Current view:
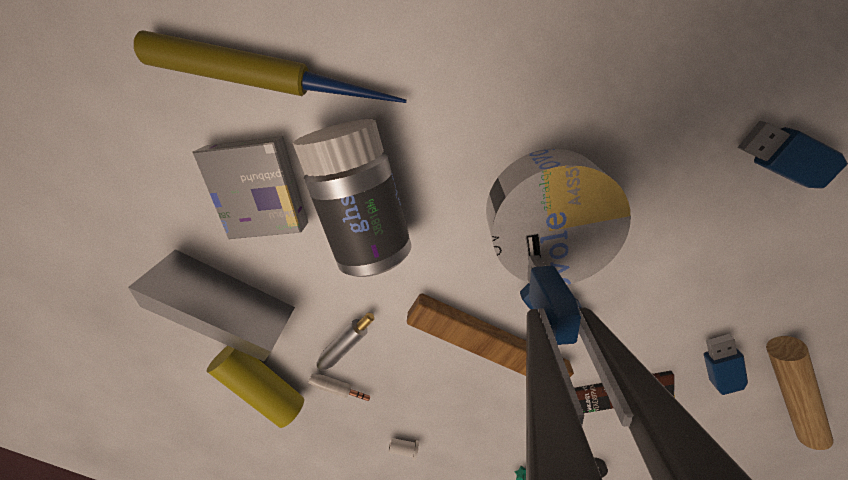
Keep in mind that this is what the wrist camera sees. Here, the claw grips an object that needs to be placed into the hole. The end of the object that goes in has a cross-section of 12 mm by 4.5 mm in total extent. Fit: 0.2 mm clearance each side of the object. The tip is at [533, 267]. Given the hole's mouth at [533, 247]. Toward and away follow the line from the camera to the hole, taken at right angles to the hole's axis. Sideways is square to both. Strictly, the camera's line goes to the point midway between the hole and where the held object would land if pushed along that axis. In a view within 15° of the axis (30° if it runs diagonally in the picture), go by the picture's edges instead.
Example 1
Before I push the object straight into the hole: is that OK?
No. Tilt the object's tail end 4.1° left, pivoting on its tip. Roll it 9.6° counterclockwise, as seen from its tail end. Move the object 3.4 mm right and 8.3 mm towards the camera. Then push it straight in.
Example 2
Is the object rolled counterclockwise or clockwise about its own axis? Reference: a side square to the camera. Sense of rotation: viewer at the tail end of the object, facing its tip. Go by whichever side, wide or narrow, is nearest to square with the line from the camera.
clockwise
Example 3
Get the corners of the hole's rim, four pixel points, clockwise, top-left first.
[526, 236], [538, 233], [541, 258], [529, 261]
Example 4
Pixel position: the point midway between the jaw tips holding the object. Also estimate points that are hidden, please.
[557, 312]
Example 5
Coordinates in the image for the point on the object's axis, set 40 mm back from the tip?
[567, 328]
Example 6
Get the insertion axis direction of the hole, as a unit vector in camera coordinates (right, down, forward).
[0.04, -0.47, 0.88]
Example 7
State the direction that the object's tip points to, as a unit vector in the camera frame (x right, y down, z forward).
[-0.03, -0.46, 0.89]
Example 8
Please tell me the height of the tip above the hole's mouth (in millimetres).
1.3 mm
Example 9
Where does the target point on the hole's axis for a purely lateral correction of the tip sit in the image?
[534, 249]
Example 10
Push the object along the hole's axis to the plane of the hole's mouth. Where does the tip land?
[532, 265]
